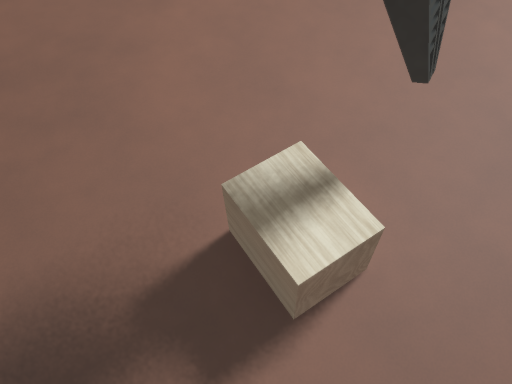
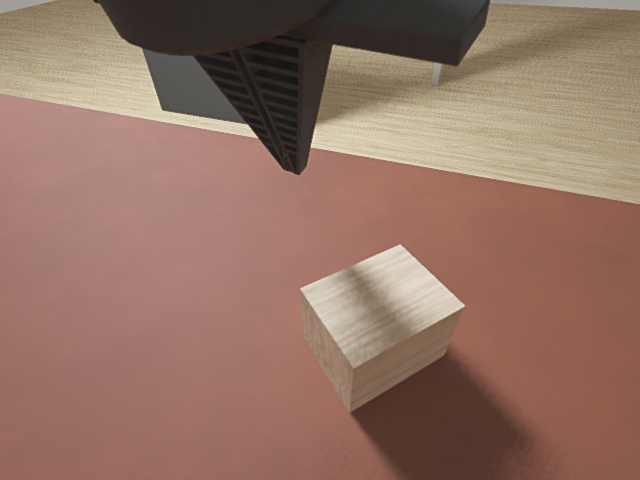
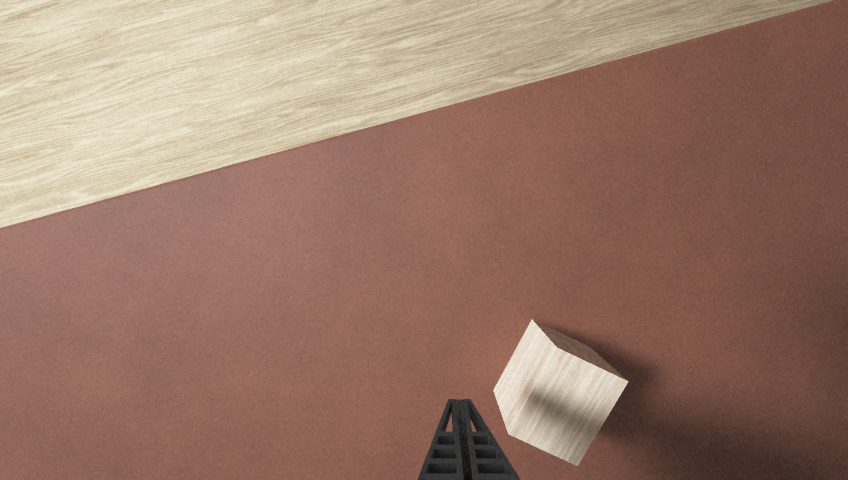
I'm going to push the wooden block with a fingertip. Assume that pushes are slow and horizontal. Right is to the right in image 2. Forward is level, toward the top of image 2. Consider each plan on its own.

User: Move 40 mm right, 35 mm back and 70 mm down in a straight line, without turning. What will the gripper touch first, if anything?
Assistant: The wooden block

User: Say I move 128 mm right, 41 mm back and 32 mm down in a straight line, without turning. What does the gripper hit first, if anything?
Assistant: Nothing

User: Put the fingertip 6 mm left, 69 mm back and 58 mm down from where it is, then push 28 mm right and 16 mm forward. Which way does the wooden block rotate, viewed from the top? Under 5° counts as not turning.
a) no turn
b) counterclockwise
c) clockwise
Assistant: a

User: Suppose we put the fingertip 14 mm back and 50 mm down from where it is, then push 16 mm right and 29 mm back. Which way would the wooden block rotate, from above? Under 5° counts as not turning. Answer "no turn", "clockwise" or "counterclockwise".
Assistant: counterclockwise

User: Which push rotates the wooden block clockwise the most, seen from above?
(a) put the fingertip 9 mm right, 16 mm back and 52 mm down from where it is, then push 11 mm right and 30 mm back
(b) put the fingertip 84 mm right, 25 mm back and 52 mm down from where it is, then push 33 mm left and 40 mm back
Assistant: (b)

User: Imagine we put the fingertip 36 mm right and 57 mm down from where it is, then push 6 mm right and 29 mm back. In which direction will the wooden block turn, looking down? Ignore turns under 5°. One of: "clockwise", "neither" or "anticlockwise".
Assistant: clockwise

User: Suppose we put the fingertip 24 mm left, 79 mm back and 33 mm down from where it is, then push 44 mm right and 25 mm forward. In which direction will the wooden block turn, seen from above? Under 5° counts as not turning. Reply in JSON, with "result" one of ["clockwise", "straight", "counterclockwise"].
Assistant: {"result": "straight"}
